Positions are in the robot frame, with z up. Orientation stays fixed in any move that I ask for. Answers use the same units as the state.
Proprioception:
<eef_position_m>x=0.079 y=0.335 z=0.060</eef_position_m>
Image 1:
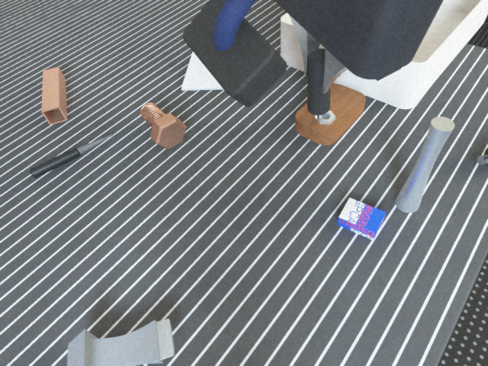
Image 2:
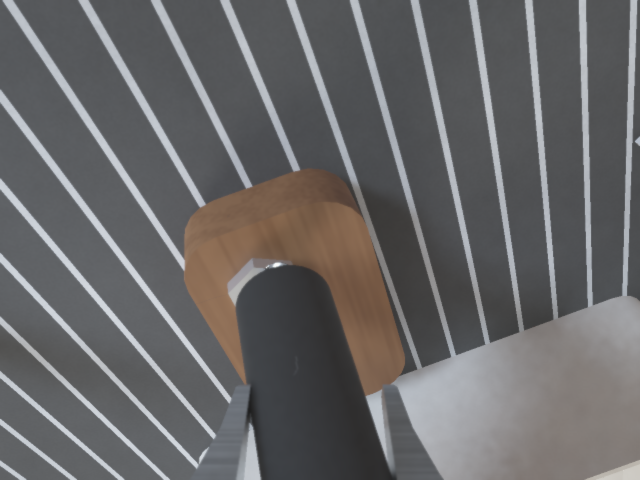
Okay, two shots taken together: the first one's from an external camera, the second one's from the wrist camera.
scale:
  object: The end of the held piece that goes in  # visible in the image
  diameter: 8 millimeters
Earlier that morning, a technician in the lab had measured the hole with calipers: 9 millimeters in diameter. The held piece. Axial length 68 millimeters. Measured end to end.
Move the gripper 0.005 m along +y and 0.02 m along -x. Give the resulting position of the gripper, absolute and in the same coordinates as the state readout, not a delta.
x=0.059 y=0.340 z=0.060
